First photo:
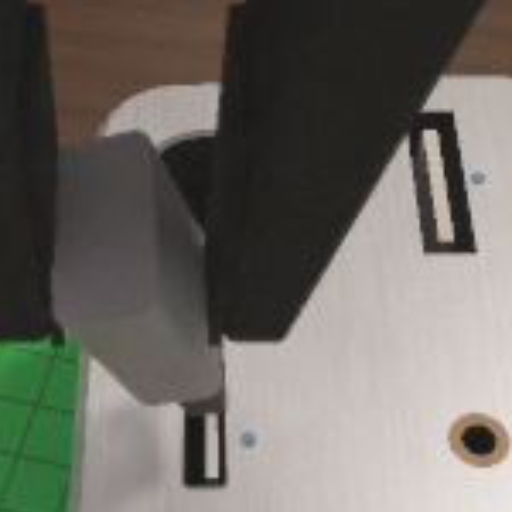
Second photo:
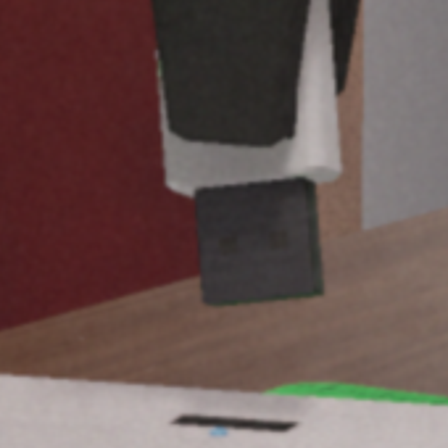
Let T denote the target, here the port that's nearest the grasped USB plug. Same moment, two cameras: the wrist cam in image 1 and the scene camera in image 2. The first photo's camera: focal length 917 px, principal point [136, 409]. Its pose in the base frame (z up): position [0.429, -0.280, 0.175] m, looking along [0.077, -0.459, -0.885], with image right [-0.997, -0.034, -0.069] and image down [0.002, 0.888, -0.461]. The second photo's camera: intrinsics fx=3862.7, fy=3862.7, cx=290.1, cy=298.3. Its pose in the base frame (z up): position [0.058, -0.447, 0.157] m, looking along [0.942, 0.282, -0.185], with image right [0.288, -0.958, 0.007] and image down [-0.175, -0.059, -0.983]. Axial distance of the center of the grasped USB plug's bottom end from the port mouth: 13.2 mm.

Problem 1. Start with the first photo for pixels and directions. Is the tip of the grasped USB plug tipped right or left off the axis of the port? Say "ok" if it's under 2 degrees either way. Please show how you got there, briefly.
Tip at [205, 365]
30 mm back along its center line: [116, 245]
If it were straight, that would be at [204, 189]
The difference has a component of 87.7 px left
At about 11.73 px/mm, that's 87.7 / 11.73 = 7.5 mm
Its upper end leans asin(7.5 / 30) = 14° that way, so its tip points right
Final answer: Right

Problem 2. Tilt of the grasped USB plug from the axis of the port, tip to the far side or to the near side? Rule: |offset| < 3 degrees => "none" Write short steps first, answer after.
Tip at [205, 365]
30 mm back along its center line: [116, 245]
If it were straight, that would be at [204, 189]
The difference has a component of 44.4 px to the near side
At about 9.29 px/mm, that's 44.4 / 9.29 = 4.8 mm
Its upper end leans asin(4.8 / 30) = 9° that way, so its tip points to the far side
Final answer: Far side

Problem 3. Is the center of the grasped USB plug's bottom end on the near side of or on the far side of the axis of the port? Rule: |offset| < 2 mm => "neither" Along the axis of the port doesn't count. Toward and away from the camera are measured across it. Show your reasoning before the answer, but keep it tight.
The first photo: tip at [205, 365], port at [205, 439]
The second photo: tip at [263, 300], port at [234, 423]
Let g be the gap along the axis, d the offset away from the first photo's camera, and s the offset to the right in the first photo
s ≈ 0.1 mm
In the first photo it looks 8.5 mm out along the axis: 0.43 g + 0.9 d = 8.5
In the second photo it looks 12.7 mm out along the axis: 0.98 g - 0.06 d - 0.21 s = 12.7
Solving: g = 13.2 mm, d = 3.2 mm
Final answer: Far side
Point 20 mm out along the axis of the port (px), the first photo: [204, 358]
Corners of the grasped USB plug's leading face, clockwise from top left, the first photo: [184, 321], [221, 314], [228, 413], [189, 418]
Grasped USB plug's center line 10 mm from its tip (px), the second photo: [256, 203]
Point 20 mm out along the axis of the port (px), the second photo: [235, 232]
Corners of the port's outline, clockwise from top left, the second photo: [168, 424], [184, 414], [300, 422], [286, 433]
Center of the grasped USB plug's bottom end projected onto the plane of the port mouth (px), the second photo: [262, 425]
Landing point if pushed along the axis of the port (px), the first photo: [206, 418]
